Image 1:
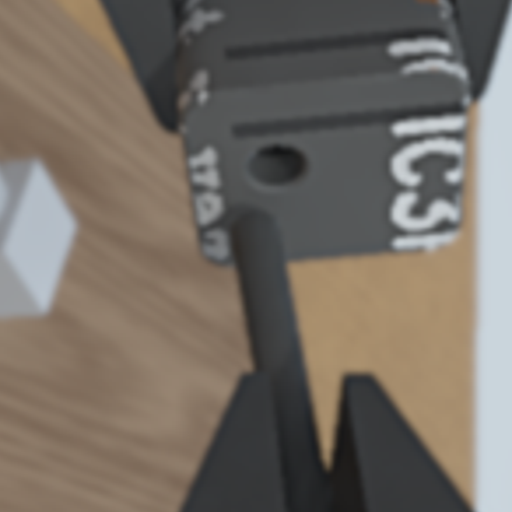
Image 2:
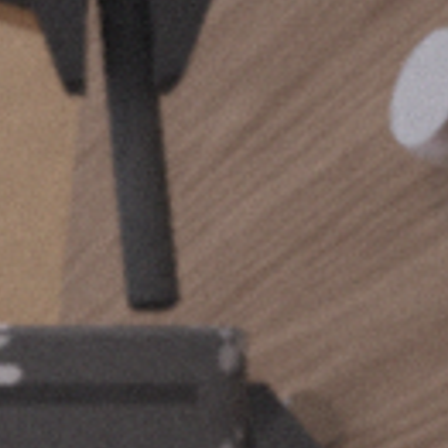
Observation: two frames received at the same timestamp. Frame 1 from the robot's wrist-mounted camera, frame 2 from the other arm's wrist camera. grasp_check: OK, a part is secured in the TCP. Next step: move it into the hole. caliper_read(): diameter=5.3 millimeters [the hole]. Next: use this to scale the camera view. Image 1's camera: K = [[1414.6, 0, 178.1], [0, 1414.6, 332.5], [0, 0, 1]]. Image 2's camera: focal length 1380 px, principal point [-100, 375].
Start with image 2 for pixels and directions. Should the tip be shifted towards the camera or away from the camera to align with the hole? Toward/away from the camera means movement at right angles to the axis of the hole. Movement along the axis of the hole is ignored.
towards

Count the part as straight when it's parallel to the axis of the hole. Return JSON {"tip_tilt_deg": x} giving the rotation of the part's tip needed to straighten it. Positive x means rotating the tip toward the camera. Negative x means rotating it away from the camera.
{"tip_tilt_deg": -7}

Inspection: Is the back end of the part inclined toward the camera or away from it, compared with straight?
The back end is inclined 7° away from the camera.

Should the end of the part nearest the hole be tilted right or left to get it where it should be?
left

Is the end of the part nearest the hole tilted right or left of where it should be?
right

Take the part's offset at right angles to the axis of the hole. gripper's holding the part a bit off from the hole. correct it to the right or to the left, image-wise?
to the left

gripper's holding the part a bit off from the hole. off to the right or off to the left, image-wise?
to the right
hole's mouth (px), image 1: [276, 168]
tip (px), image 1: [253, 222]
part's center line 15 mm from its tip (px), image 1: [278, 360]
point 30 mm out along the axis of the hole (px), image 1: [301, 442]
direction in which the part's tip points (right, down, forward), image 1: [-0.12, -0.85, 0.51]
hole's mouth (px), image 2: [134, 326]
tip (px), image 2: [154, 310]
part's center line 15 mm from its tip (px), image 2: [137, 147]
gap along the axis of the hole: 1.3 mm
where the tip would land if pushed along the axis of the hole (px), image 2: [154, 325]
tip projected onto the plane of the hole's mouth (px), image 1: [252, 211]

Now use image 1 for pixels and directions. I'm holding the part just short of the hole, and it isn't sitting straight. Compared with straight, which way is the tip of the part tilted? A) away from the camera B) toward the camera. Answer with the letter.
B

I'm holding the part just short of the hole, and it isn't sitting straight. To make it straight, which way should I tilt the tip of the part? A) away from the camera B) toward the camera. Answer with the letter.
A
